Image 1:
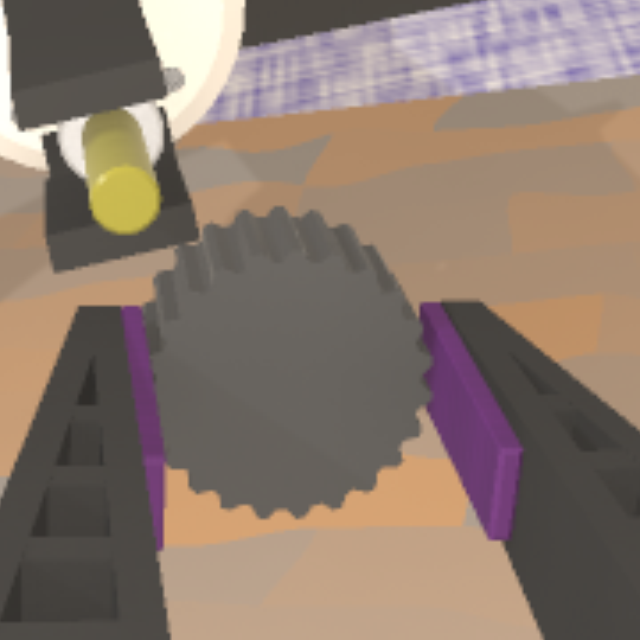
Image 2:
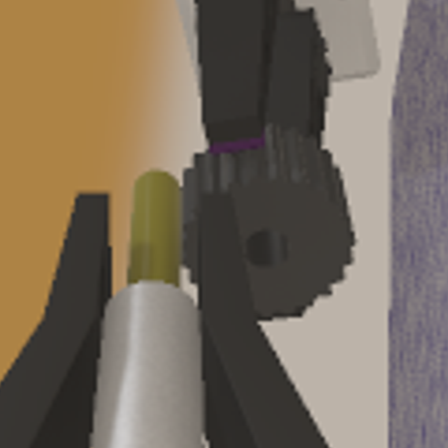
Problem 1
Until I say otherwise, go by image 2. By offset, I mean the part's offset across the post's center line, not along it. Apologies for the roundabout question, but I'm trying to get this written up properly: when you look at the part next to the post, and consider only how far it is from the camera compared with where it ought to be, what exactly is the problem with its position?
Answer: It's too far from the camera
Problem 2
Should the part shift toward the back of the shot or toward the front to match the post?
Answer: Toward the front
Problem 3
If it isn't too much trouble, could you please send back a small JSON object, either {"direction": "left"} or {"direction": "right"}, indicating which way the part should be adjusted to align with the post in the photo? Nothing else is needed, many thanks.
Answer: {"direction": "left"}
